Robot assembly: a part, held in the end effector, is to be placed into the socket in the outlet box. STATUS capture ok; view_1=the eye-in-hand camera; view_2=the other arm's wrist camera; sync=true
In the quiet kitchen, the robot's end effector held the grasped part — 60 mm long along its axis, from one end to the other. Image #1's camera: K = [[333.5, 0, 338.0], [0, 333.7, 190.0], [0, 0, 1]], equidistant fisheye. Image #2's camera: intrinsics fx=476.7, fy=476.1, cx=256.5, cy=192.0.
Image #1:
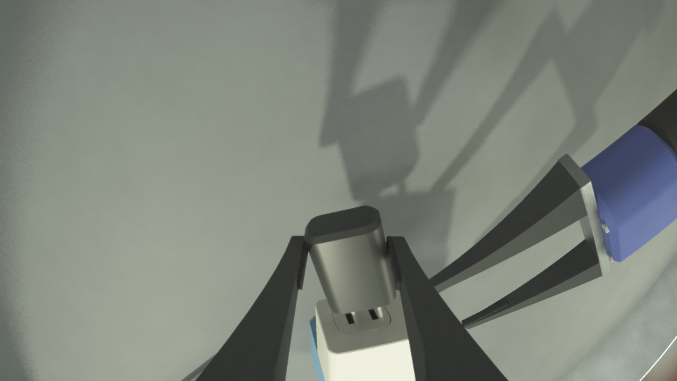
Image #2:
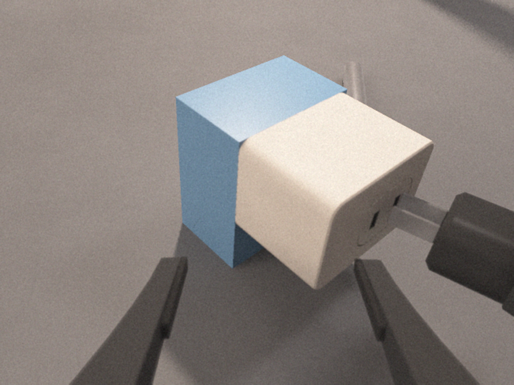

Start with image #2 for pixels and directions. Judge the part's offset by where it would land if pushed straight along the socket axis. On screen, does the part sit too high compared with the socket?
Yes
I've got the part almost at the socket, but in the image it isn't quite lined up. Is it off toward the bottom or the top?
top
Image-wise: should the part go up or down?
Down
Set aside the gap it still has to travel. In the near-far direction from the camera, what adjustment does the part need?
Move it farther from the camera.
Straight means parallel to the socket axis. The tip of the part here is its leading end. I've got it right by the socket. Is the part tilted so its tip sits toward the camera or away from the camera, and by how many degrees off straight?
Tip toward the camera, 11°
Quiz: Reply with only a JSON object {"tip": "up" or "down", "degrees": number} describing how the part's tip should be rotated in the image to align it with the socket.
{"tip": "up", "degrees": 10}
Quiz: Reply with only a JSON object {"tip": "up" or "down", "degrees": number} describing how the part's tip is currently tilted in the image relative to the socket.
{"tip": "down", "degrees": 10}
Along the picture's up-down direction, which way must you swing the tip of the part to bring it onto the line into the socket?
Upward
